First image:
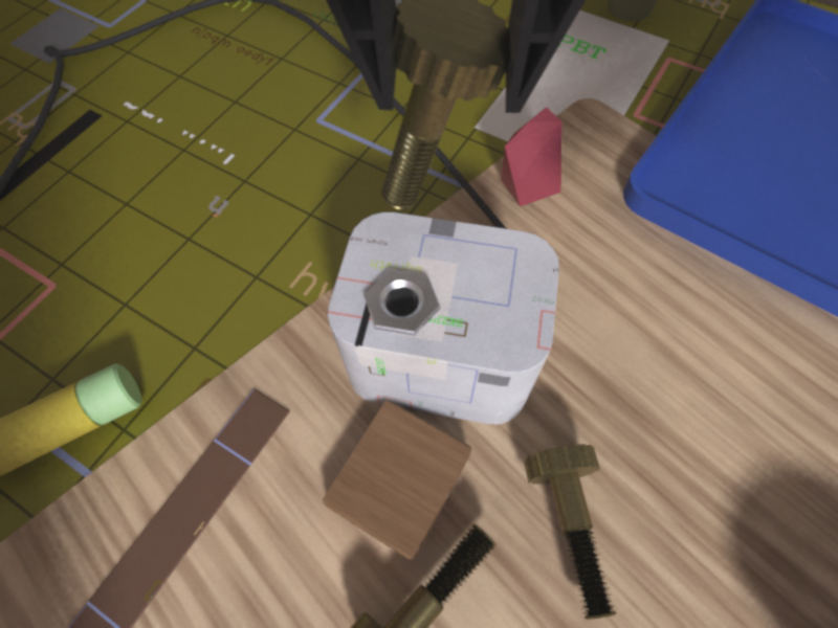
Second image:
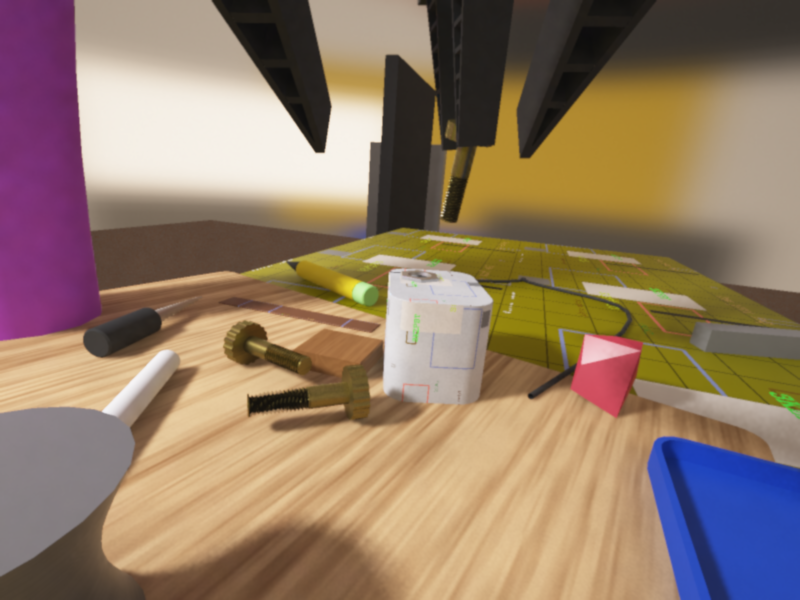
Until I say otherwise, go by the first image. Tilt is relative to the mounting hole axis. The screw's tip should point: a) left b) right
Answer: b

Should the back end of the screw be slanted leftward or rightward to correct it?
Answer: It should be slanted leftward.

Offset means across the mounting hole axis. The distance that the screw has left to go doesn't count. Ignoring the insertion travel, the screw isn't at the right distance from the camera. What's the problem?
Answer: It's too far from the camera.

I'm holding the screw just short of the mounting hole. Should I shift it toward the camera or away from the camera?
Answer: I should shift it toward the camera.

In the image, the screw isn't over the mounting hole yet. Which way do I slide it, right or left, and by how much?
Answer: Left, 1.6 mm

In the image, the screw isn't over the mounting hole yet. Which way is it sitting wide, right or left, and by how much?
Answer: Right, 1.6 mm
